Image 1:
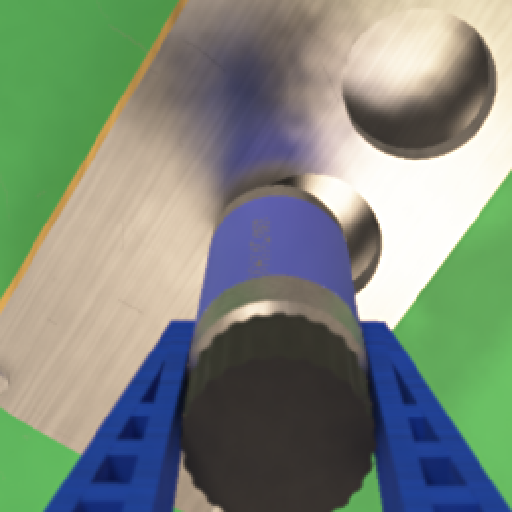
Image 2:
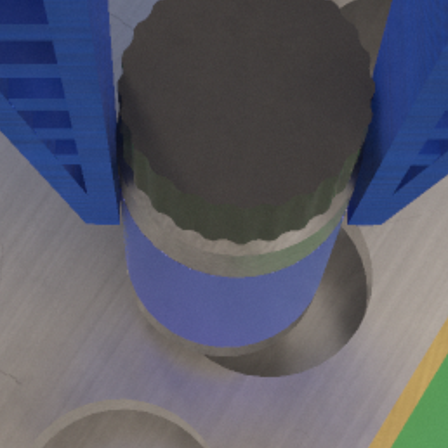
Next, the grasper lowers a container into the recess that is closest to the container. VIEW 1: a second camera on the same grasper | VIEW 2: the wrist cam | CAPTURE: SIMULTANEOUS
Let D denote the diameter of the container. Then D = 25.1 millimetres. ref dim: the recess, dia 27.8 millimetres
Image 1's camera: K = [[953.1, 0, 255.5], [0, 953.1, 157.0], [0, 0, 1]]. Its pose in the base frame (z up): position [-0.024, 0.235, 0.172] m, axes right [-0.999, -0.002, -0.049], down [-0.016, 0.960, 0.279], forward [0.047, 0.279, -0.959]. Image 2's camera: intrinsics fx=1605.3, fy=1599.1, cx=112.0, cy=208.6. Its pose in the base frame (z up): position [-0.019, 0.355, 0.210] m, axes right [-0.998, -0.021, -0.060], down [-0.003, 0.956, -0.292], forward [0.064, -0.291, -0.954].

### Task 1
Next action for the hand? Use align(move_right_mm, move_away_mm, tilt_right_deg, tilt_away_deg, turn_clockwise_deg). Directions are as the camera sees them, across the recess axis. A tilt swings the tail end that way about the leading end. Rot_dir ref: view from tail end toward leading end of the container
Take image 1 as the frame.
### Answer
align(5.9, 0.4, -2, 0, 0)
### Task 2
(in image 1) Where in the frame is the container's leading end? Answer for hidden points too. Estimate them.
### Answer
(278, 245)
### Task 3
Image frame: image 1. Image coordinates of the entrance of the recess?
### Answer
(309, 244)
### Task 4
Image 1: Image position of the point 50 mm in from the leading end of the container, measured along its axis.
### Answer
(278, 380)
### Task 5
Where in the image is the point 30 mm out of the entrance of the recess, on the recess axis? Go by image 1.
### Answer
(310, 313)
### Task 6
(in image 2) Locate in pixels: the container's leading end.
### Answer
(223, 266)
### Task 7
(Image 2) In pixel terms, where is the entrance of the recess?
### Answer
(267, 274)
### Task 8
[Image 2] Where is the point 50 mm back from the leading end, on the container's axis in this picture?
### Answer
(238, 140)
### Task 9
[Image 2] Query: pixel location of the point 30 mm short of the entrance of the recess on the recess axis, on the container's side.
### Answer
(275, 208)
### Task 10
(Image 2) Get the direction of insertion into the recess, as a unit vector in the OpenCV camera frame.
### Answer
[0.06, 0.29, 0.95]
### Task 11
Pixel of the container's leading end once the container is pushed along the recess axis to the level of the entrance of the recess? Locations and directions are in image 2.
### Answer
(222, 270)
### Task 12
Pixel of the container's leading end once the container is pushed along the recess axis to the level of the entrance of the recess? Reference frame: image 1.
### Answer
(278, 241)
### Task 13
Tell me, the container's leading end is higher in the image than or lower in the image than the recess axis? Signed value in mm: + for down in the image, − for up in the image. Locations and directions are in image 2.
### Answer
-0.6
